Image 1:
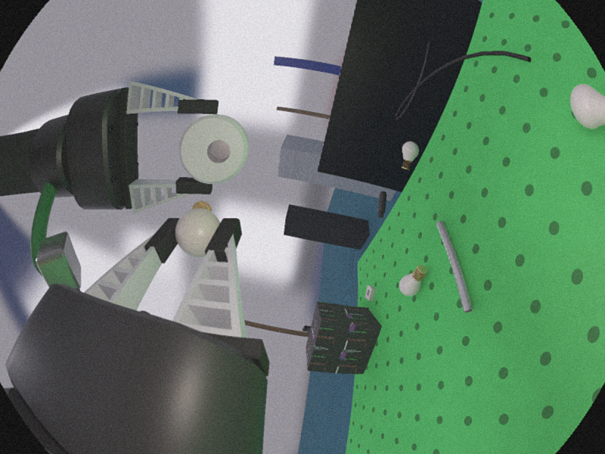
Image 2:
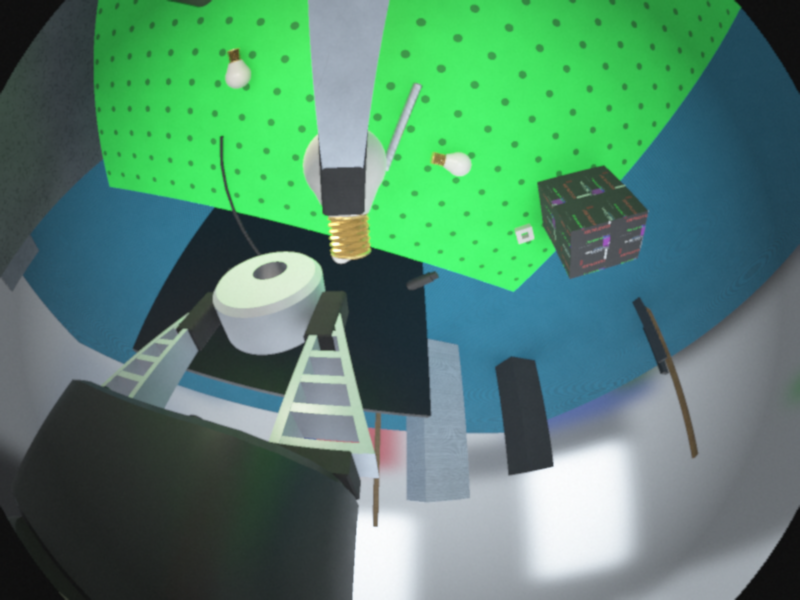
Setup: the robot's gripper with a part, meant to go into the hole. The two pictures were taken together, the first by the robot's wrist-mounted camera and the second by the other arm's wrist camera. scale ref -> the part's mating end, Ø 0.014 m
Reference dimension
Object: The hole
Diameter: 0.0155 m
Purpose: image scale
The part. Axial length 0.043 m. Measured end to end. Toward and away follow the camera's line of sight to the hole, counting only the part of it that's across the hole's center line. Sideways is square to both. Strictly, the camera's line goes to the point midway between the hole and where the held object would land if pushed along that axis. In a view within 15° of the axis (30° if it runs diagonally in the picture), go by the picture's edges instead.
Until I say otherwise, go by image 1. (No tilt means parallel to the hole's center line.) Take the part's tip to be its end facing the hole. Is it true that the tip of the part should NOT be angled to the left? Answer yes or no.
yes

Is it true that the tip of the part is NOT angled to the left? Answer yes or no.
no

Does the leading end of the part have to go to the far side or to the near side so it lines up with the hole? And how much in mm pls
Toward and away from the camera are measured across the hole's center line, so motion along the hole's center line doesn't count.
37 mm to the near side

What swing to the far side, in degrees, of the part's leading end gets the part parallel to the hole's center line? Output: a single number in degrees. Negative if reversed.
-6

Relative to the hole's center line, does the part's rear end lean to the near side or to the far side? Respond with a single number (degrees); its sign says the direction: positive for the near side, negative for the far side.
6
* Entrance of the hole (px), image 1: (218, 151)
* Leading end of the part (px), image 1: (201, 210)
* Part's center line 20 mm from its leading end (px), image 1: (199, 224)
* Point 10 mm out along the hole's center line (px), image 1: (216, 154)
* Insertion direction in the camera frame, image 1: [-0.22, -0.50, 0.84]
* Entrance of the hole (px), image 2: (269, 270)
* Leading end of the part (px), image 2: (351, 253)
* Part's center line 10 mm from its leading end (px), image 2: (348, 224)
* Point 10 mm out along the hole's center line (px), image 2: (264, 248)
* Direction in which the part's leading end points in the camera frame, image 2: [0.02, 0.89, 0.46]
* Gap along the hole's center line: 11 mm
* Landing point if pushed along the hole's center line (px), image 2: (353, 280)
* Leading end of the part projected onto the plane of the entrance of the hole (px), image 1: (204, 203)

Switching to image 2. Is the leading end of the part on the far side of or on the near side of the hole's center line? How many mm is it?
22 mm to the near side
